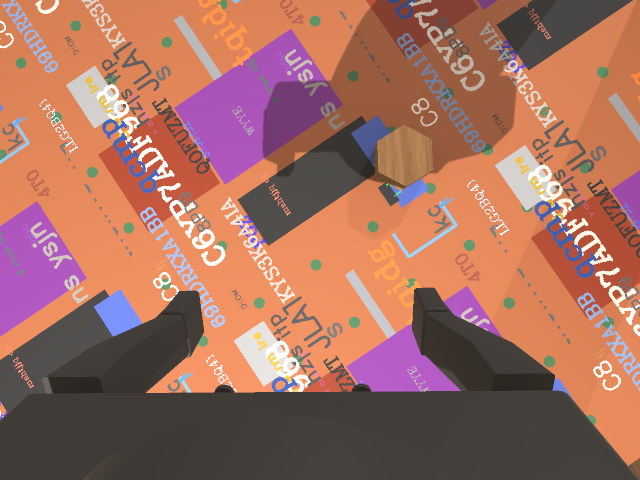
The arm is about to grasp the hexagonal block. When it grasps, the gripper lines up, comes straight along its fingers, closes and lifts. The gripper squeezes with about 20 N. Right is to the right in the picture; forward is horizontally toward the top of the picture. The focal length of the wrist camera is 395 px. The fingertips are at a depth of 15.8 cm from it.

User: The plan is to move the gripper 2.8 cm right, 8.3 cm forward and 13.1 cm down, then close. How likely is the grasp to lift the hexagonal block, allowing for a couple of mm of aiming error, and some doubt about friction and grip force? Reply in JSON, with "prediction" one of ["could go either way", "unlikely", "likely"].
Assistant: {"prediction": "unlikely"}

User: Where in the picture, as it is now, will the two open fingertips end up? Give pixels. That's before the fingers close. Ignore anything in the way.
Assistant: (299, 170) and (414, 168)
